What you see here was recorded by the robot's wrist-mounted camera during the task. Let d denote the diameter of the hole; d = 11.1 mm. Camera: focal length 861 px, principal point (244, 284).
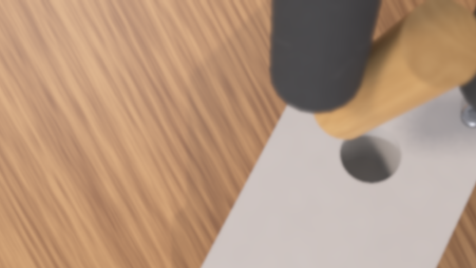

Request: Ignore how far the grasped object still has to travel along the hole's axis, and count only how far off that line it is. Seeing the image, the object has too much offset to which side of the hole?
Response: The left
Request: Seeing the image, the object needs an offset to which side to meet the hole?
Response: The right
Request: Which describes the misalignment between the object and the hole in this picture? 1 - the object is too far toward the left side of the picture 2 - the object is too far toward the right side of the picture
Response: 1
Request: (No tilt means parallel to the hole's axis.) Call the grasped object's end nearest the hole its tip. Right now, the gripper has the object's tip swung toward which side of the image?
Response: Left
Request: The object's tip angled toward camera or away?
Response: away
